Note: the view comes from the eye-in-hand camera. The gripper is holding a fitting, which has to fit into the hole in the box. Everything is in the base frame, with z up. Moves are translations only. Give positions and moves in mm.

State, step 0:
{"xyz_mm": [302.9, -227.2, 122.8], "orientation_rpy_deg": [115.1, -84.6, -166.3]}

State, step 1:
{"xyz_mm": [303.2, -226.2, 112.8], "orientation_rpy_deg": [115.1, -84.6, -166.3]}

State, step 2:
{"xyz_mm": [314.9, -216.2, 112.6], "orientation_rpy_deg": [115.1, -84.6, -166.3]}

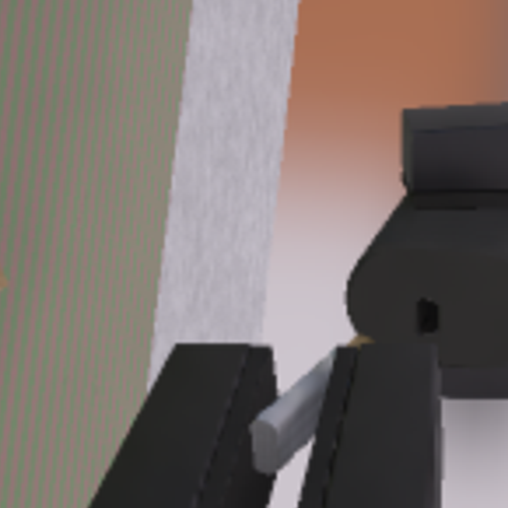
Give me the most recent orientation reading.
[115.1, -84.6, -166.3]
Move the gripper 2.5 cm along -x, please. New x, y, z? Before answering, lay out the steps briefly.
Now at [314.9, -216.2, 112.6]
Move by [-25.0, 0.0, 0.0]
x: 314.9 - 25.0 = 289.9
y: -216.2 + 0.0 = -216.2
z: 112.6 + 0.0 = 112.6
So: [289.9, -216.2, 112.6]
